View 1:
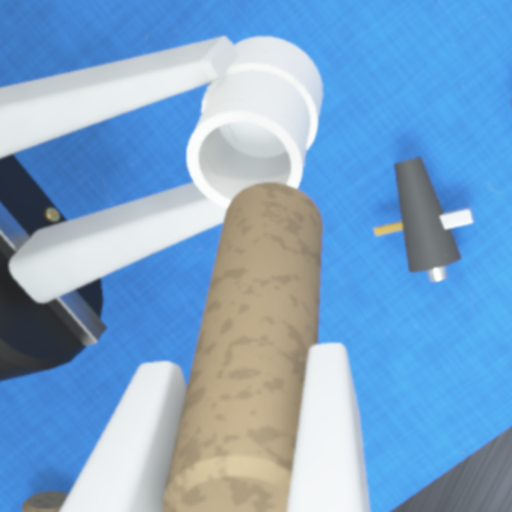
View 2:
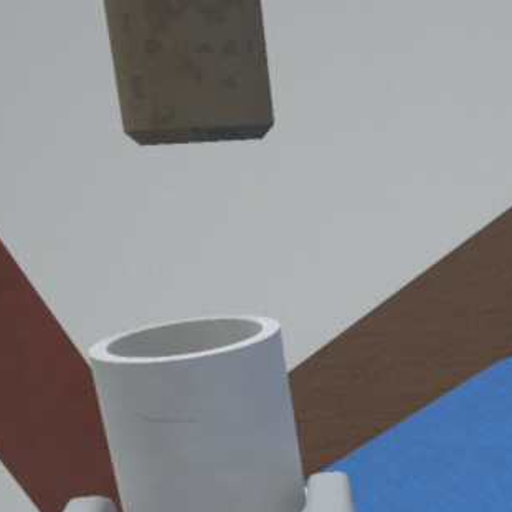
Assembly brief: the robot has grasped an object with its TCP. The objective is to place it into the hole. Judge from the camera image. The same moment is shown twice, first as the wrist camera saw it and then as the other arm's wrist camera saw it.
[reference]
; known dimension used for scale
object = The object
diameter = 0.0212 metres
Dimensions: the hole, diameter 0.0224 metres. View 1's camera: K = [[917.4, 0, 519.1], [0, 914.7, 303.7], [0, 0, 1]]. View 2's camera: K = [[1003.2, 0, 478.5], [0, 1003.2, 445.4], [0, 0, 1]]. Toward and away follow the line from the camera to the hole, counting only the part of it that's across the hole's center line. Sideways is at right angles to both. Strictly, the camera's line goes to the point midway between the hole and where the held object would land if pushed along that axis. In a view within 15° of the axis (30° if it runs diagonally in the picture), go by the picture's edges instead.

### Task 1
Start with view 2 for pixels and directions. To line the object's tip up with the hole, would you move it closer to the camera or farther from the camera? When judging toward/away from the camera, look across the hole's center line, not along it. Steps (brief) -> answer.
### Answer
View 2: leading end at (202, 142), hole at (185, 337)
View 1: leading end at (274, 220), hole at (245, 163)
Let g be the gap along the axis, d the offset away from view 2's camera, and s the offset to the right in view 2
s ≈ 7.1 mm
In view 2 it looks 27.3 mm out along the axis: 0.98 g + 0.21 d = 27.3
In view 1 it looks 9.8 mm out along the axis: 0.46 g - 0.77 d + 0.44 s = 9.8
Solving: g = 26.3 mm, d = 7.1 mm
Answer: closer
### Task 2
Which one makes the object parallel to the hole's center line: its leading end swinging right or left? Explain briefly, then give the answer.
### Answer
Leading end at (202, 142)
10 mm back along its center line: (192, 69)
If it were straight, that would be at (189, 69)
The difference has a component of 2.8 px right
At about 7.23 px/mm, that's 2.8 / 7.23 = 0.4 mm
Its tail end leans asin(0.4 / 10) = 2° that way, so its leading end points left
Answer: right
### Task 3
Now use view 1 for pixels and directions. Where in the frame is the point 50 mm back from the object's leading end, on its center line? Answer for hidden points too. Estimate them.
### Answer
(257, 358)
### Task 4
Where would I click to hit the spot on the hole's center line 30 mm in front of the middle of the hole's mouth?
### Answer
(225, 223)
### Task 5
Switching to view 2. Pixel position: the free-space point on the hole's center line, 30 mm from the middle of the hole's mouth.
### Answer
(145, 122)
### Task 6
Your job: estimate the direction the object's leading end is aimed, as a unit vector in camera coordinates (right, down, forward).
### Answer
[0.05, 0.95, 0.30]
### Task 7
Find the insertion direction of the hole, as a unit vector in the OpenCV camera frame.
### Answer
[0.08, 0.94, 0.34]
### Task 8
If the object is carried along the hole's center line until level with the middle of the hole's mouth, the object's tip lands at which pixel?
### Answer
(232, 320)
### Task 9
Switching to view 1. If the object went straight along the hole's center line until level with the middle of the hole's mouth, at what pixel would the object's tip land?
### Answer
(287, 168)
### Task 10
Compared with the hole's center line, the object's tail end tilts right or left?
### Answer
right
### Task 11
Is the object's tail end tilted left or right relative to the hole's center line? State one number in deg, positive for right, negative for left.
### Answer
3
